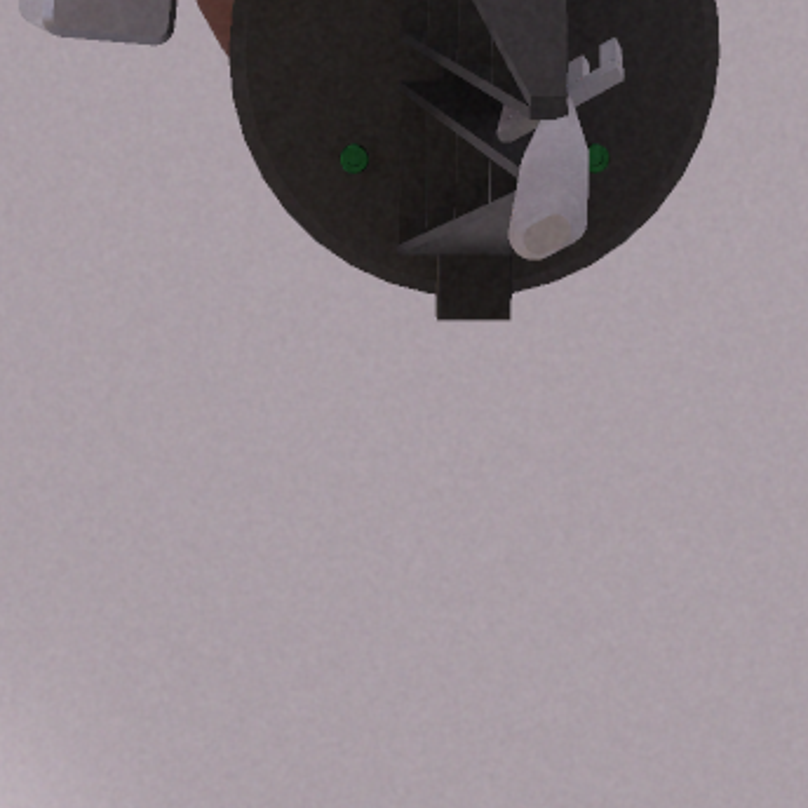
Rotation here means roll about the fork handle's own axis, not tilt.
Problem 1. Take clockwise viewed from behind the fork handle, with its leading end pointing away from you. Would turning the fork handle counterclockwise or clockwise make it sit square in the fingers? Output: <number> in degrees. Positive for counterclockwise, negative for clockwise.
30
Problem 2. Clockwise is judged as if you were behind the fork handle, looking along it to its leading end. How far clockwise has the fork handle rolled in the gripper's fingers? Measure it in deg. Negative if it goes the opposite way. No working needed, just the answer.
30
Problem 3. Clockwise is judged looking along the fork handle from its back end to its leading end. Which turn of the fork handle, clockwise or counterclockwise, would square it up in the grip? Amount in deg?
counterclockwise, 30°
